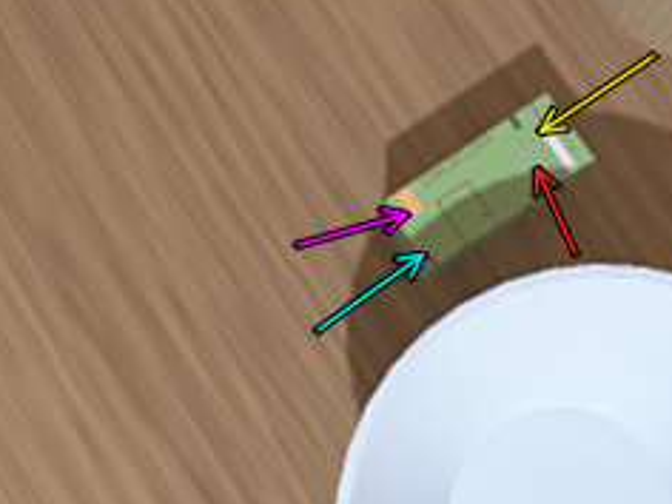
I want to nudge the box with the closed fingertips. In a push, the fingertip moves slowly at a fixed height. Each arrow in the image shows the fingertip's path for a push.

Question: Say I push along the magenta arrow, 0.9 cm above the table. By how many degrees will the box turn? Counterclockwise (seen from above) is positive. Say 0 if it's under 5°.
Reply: 0
